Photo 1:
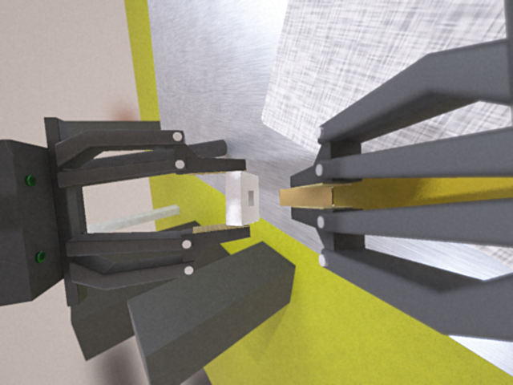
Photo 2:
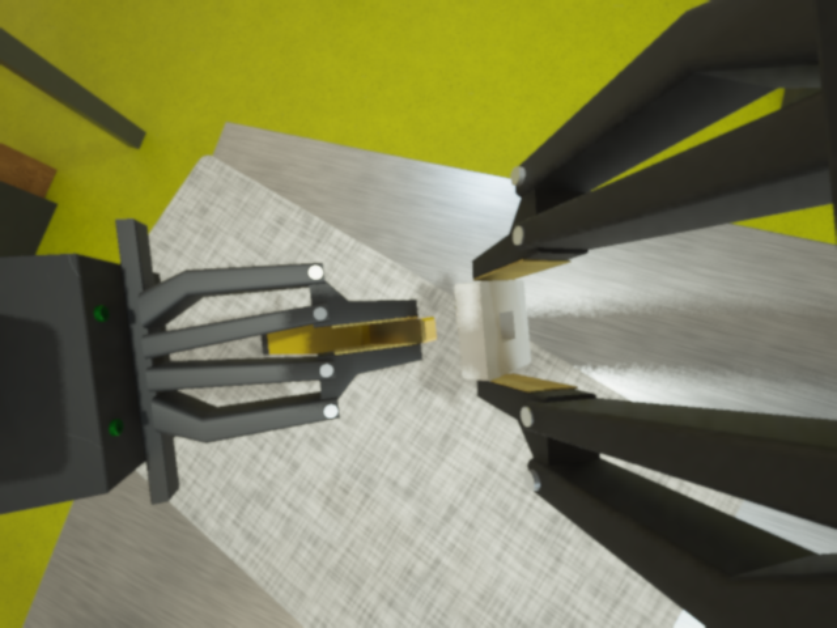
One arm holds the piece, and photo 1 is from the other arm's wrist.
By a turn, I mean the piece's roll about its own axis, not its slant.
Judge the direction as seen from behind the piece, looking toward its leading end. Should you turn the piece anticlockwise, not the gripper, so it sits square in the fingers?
No
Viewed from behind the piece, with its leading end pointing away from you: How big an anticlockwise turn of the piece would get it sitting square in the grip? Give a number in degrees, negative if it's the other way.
-6
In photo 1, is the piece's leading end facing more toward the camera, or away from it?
Toward
